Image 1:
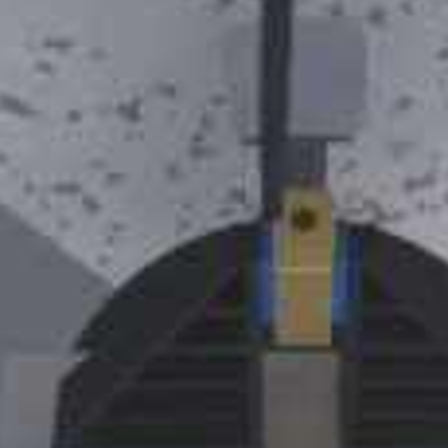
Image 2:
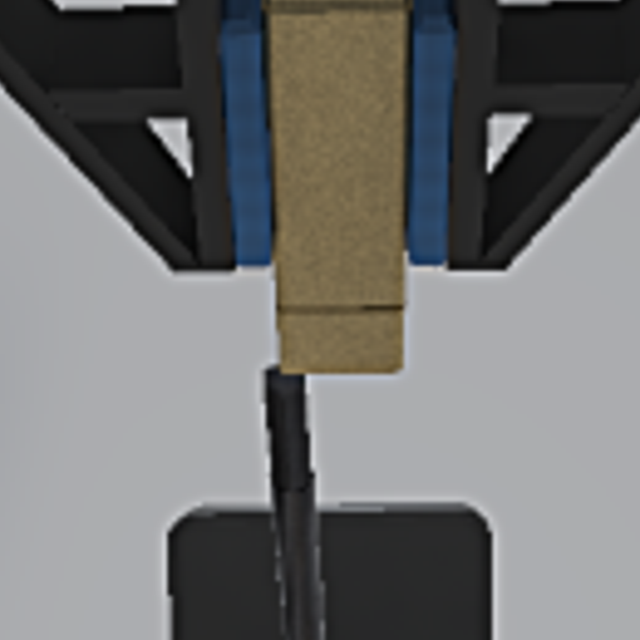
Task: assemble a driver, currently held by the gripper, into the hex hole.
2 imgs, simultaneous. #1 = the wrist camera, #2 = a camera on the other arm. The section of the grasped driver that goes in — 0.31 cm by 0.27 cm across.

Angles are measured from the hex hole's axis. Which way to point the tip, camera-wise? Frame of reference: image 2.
Away from the camera.

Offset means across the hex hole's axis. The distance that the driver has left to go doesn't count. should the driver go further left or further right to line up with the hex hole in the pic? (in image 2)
further right

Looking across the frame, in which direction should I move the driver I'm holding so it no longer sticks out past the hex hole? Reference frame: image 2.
To the right.

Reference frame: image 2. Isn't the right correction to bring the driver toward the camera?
Yes
